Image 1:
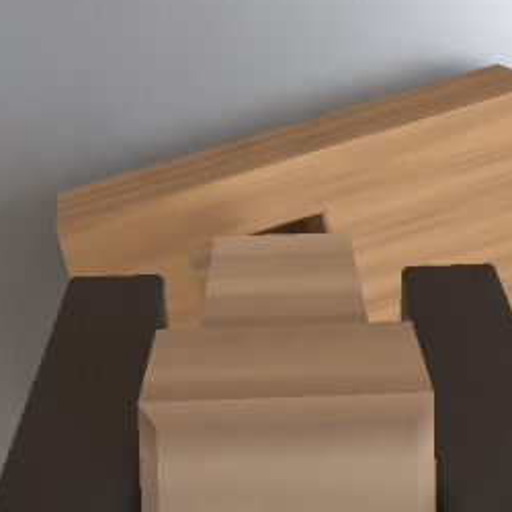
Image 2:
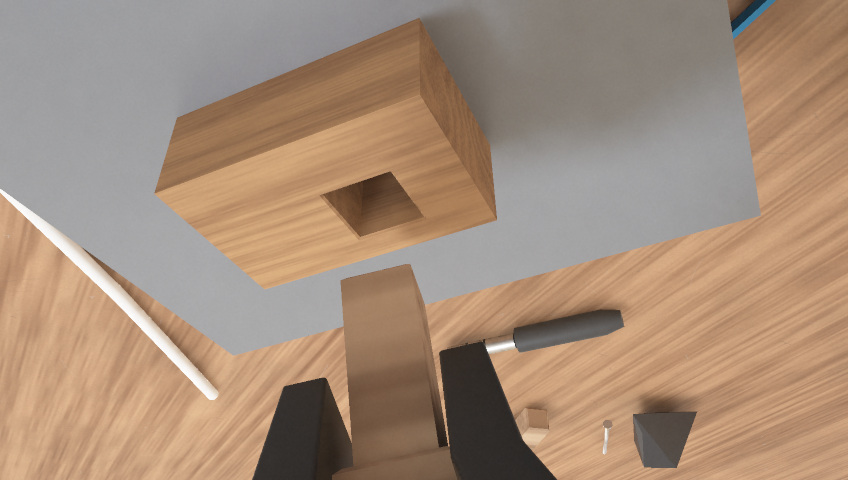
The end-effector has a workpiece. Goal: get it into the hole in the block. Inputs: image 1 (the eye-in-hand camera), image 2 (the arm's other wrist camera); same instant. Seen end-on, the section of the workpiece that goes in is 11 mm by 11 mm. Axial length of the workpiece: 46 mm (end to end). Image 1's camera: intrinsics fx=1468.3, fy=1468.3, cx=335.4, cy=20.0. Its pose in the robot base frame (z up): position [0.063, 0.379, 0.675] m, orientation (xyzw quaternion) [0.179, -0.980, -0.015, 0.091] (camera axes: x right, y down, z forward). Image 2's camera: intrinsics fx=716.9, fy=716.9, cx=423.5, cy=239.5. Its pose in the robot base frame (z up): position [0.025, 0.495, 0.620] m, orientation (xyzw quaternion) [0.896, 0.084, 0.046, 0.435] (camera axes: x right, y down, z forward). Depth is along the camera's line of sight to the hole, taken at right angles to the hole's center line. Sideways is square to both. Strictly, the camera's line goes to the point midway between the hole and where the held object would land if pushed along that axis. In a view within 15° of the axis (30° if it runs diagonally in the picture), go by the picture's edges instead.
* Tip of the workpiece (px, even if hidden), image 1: (283, 297)
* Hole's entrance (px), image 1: (275, 297)
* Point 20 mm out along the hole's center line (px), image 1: (308, 359)
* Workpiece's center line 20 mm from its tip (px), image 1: (285, 379)
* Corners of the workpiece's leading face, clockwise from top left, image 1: (224, 243), (339, 239), (342, 350), (228, 354)
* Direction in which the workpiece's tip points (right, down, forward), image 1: [-0.04, -0.10, 0.99]
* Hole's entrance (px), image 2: (374, 207)
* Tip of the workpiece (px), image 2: (383, 288)
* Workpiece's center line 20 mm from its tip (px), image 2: (397, 401)
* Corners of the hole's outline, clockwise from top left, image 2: (322, 196), (390, 173), (424, 218), (359, 238)
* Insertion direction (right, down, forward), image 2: [-0.01, -0.79, 0.62]
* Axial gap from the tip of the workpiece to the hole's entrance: 14.1 mm
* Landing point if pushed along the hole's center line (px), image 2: (385, 220)
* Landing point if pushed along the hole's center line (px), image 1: (262, 259)
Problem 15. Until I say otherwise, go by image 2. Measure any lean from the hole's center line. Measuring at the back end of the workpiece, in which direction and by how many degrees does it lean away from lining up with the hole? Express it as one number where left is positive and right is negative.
-7°
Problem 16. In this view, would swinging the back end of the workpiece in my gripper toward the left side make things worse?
No
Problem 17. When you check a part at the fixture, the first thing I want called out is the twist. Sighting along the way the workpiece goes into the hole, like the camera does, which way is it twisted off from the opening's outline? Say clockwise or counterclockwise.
clockwise
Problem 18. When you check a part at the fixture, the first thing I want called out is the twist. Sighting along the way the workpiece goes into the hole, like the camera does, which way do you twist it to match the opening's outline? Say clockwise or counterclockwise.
counterclockwise
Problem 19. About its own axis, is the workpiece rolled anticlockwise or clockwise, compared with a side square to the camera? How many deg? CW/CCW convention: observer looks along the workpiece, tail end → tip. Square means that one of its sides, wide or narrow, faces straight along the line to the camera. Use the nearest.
10 degrees anticlockwise
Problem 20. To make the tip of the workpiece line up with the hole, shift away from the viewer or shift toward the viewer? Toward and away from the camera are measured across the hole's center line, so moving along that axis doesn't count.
Toward
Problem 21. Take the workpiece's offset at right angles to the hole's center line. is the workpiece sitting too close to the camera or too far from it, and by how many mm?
too far from the camera, 3.2 mm
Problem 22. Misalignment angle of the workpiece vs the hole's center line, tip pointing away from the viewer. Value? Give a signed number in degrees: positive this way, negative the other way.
4
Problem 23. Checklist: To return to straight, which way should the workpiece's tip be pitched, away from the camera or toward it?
The tip should be pitched 4° toward the camera.
